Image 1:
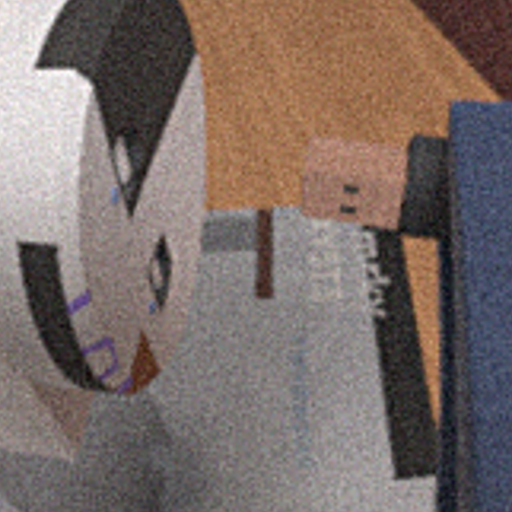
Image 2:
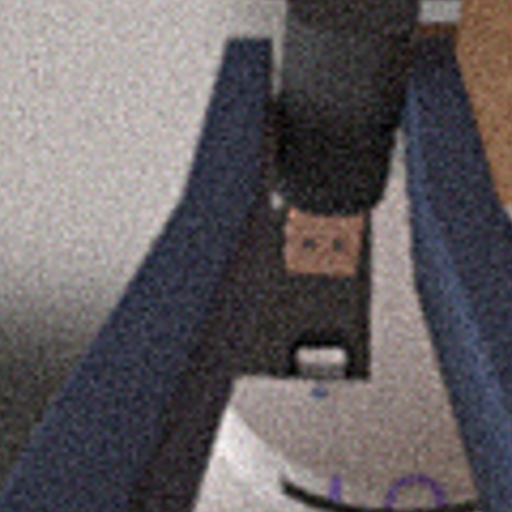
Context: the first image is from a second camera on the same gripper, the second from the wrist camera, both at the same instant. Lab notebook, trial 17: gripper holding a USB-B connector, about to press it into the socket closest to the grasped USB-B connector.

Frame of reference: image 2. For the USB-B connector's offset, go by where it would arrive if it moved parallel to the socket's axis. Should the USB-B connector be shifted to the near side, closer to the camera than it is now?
No
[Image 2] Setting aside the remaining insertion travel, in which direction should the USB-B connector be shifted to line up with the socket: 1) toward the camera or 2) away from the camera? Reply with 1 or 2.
2
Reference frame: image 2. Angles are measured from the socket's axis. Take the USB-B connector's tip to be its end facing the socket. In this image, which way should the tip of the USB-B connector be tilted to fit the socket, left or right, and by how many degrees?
Right, 6 degrees
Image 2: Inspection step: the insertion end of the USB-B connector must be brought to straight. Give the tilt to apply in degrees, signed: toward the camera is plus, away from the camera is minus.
2°
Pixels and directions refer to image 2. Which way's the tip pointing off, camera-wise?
Away from the camera.
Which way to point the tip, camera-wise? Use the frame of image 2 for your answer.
Toward the camera.
